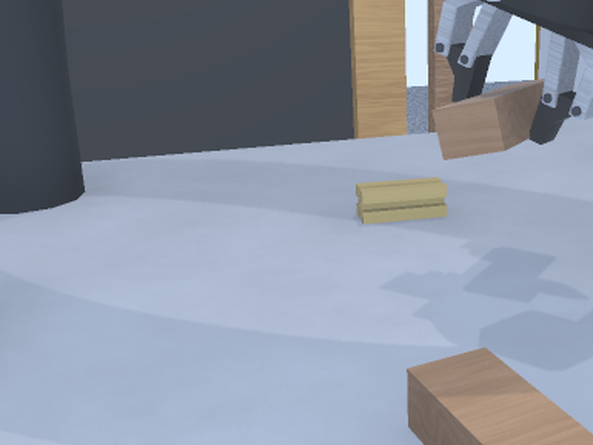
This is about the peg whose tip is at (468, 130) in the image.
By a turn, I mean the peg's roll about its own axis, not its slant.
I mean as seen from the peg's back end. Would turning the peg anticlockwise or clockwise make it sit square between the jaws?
anticlockwise

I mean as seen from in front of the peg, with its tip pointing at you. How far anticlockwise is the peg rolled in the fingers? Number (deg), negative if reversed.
32
